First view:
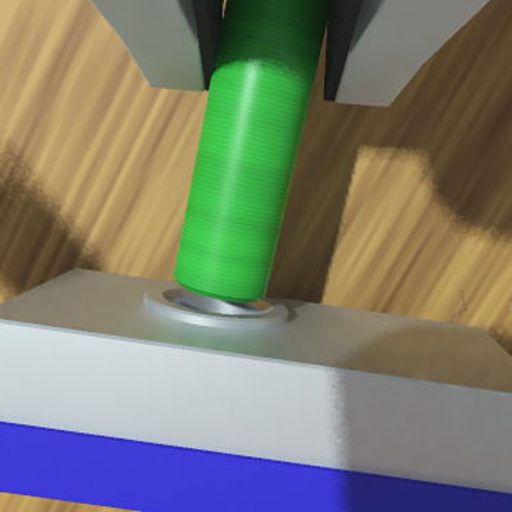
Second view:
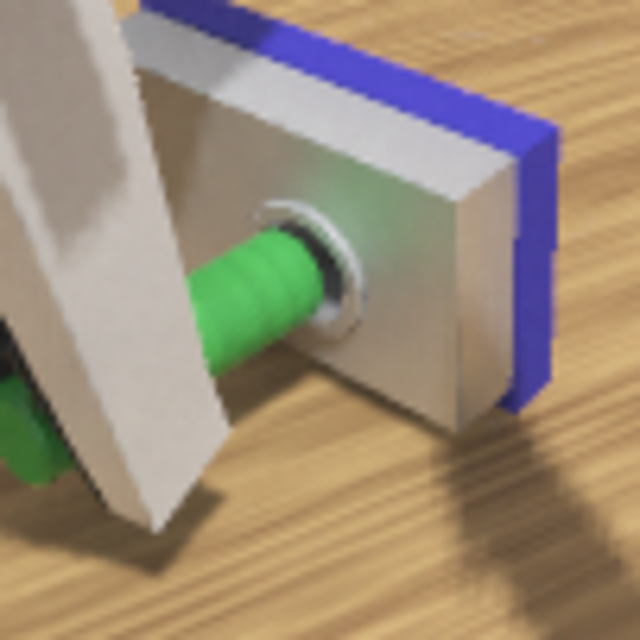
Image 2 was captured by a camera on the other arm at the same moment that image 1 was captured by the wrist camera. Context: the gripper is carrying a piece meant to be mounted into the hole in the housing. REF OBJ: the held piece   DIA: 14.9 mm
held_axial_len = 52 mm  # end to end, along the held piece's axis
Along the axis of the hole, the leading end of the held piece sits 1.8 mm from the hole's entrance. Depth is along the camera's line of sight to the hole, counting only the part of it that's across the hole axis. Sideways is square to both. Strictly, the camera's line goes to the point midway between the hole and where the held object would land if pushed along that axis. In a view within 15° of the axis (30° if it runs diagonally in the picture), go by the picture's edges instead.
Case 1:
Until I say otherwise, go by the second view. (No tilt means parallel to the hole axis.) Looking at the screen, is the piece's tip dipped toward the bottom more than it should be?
Yes

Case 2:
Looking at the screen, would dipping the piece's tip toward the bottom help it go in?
No

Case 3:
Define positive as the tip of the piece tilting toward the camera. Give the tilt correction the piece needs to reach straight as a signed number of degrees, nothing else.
-3

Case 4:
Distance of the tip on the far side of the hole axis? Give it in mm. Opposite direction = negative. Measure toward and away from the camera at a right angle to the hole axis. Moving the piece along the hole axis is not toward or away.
-0.8

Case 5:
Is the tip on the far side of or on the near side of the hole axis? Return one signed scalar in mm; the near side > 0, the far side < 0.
0.8
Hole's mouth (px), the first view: (217, 300)
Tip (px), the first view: (218, 290)
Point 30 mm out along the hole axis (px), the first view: (241, 107)
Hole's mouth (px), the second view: (300, 271)
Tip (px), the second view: (292, 271)
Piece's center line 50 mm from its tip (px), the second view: (22, 434)
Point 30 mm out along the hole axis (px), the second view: (160, 371)
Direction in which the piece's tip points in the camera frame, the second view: [0.71, -0.32, 0.63]
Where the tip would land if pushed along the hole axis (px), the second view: (300, 265)
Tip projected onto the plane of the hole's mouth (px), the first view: (217, 301)

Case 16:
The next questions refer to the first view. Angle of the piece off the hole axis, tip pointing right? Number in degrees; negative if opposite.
-5
